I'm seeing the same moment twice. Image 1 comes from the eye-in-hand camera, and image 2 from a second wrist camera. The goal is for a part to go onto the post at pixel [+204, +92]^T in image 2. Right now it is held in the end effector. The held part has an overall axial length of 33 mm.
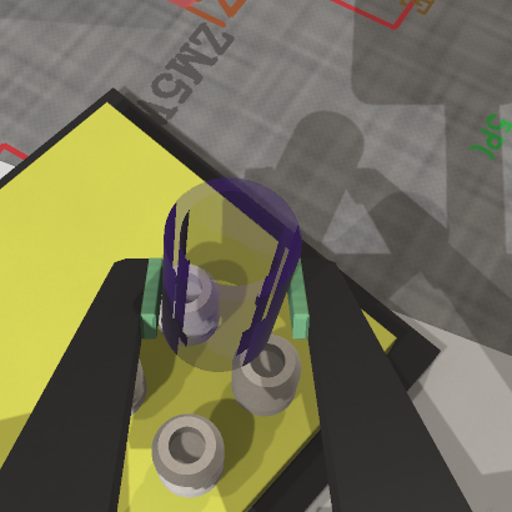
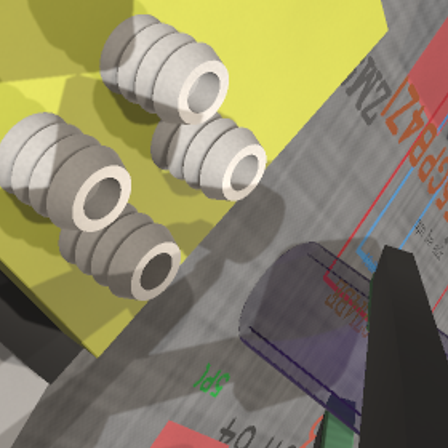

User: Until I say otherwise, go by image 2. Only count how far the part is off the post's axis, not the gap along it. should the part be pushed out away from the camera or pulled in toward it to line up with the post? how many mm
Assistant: pulled in toward the camera, 10 mm
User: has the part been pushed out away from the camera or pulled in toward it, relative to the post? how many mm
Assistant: pushed out away from the camera, 10 mm
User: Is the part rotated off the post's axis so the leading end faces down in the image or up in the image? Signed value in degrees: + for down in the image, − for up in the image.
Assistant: -4.1
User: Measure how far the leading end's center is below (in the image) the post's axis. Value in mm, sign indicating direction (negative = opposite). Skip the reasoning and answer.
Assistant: 22
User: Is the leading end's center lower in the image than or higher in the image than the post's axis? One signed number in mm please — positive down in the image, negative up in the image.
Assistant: 22
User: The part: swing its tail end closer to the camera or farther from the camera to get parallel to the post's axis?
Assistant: closer
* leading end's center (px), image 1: x=216, y=319
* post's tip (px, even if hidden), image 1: x=104, y=365
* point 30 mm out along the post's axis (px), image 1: x=81, y=313
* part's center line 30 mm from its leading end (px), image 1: x=231, y=245
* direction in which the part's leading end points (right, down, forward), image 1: [-0.08, 0.44, 0.89]
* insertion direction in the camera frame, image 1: [0.00, 0.44, 0.90]
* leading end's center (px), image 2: x=282, y=293
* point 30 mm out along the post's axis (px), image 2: x=339, y=167
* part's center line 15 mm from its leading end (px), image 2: x=350, y=344
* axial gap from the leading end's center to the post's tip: 27 mm
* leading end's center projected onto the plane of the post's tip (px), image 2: x=167, y=220
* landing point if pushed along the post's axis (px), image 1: x=218, y=365
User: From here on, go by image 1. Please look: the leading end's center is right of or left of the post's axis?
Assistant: right
